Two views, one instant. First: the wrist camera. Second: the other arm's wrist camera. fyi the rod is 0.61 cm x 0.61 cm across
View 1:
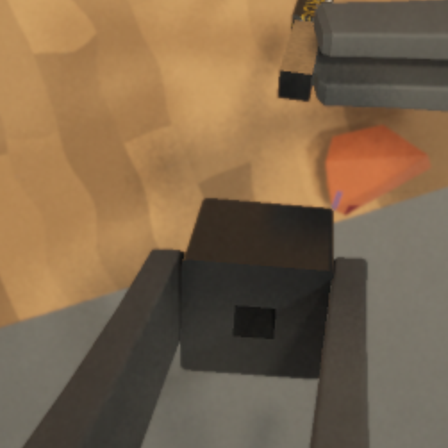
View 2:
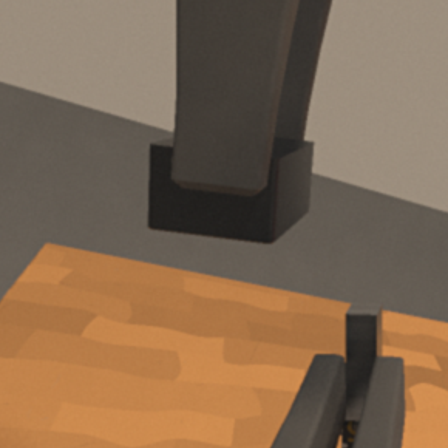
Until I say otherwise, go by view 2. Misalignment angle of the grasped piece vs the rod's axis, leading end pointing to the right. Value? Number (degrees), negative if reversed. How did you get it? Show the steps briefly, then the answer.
Leading end at (236, 219)
10 mm back along its center line: (238, 170)
If it were straight, that would be at (234, 169)
The difference has a component of 4.2 px to the right
At about 5.38 px/mm, that's 4.2 / 5.38 = 0.8 mm
Its tail end leans asin(0.8 / 10) = 5° that way, so its leading end points to the left
Answer: -5

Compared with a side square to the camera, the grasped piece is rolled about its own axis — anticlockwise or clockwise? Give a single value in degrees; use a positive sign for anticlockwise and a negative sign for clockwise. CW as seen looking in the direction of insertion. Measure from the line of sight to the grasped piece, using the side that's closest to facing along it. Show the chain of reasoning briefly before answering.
Across its leading end, its midline runs from (179, 212) to (293, 226)
Square to the camera, that would run from (171, 219) to (296, 220)
So it's rolled about 23° clockwise
Answer: -23

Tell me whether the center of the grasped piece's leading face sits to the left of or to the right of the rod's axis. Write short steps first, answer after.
Leading end at (236, 219), rod at (364, 308)
Gap along the axis ≈ 16.8 mm
Pushed straight on, it lands at (237, 301)
Its miss has a component of 126.6 px to the left
Scale that way ≈ 5.19 px/mm
Offset = 126.6 / 5.19 = 24.4 mm
Answer: left

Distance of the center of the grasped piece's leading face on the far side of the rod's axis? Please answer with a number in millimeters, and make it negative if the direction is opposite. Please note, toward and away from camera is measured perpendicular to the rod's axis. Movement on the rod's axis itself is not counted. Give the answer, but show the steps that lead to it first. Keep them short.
View 2: leading end at (236, 219), rod at (364, 308)
View 1: leading end at (264, 254), rod at (294, 86)
Let g be the gap along the axis, d the offset away from view 2's camera, and s the offset to the right in view 2
s ≈ -24.4 mm
In view 2 it looks 17.9 mm out along the axis: 0.93 g + 0.35 d + 0.04 s = 17.9
In view 1 it looks 2.3 mm across the axis (right is positive): -0.9 d - 0.43 s = 2.3
Solving: g = 16.9 mm, d = 9.1 mm
Answer: 9.1

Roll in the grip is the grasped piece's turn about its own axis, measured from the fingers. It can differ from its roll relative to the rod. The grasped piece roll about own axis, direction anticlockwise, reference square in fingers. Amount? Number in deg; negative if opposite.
-6
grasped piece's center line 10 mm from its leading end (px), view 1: (258, 296)
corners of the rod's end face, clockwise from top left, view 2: (352, 302), (382, 303), (377, 314), (345, 313)
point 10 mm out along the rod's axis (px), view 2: (364, 258)
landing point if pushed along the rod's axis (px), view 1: (279, 191)
